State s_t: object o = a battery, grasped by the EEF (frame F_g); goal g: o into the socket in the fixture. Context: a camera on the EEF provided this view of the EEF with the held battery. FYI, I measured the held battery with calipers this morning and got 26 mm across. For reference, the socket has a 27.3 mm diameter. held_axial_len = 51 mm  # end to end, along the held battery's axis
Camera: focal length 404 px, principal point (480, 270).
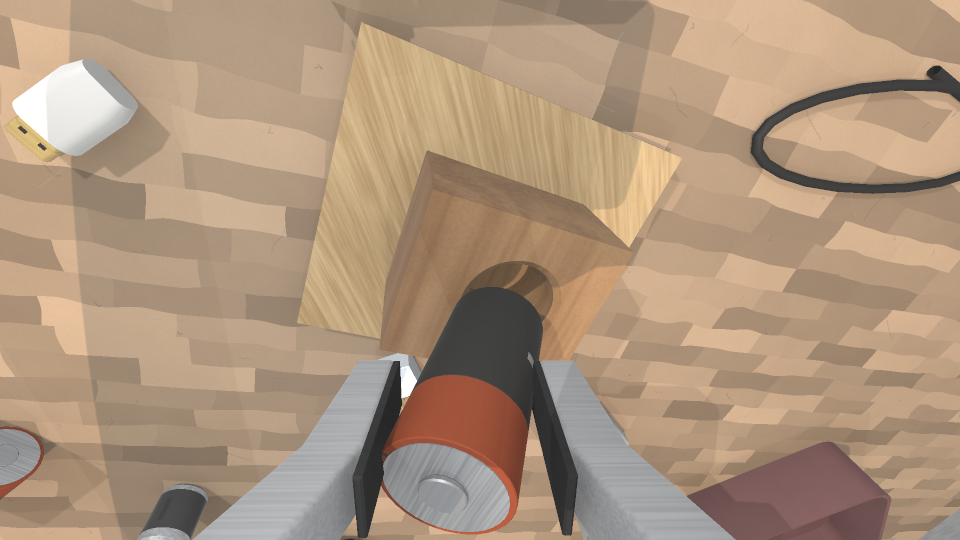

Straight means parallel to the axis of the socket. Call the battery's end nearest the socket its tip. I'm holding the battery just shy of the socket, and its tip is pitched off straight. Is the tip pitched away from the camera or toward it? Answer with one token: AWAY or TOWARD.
AWAY
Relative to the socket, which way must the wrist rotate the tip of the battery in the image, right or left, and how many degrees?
Left, 20 degrees
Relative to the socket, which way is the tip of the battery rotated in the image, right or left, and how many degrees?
Right, 20 degrees
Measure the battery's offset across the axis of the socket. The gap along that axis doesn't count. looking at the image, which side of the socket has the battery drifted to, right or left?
left
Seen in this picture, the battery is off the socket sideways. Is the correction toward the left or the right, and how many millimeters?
Toward the right, 6 mm
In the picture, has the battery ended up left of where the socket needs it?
Yes
